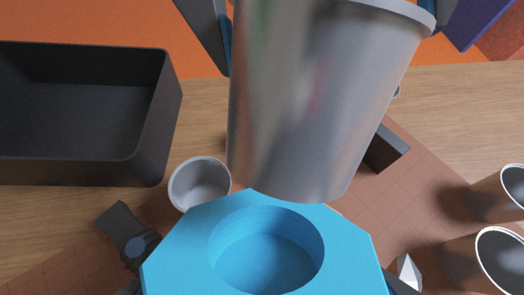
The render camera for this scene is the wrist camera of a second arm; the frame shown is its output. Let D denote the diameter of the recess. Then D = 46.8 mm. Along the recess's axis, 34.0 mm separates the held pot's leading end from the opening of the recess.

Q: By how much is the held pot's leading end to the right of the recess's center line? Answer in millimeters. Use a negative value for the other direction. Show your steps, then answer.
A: Leading end at (285, 165), recess at (265, 239)
Gap along the axis ≈ 34.0 mm
Pushed straight in, it lands at (282, 240)
Its miss has a component of 16.4 px to the right
Scale that way ≈ 2.46 px/mm
Offset = 16.4 / 2.46 = 6.7 mm
Answer: +6.7
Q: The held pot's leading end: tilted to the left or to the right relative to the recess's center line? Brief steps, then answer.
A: Leading end at (285, 165)
30 mm back along its center line: (308, 77)
If it were straight, that would be at (290, 75)
The difference has a component of 17.9 px to the right
At about 3.36 px/mm, that's 17.9 / 3.36 = 5.3 mm
Its tail end leans asin(5.3 / 30) = 10° that way, so its leading end points to the left
Answer: left
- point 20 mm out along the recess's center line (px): (266, 198)
